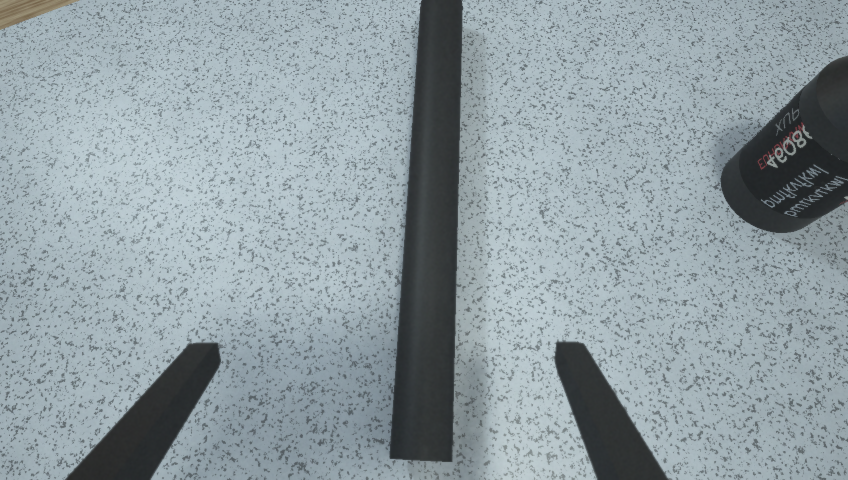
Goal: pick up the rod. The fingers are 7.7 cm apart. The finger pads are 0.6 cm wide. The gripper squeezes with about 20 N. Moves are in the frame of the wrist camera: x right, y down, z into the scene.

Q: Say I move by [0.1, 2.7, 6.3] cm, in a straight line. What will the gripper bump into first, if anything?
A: Nothing

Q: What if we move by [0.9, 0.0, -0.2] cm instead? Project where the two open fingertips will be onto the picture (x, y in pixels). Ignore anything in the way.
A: [257, 353] and [598, 352]

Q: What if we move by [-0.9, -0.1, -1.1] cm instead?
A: [152, 357] and [525, 357]

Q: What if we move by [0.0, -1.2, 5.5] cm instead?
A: [285, 278] and [512, 278]
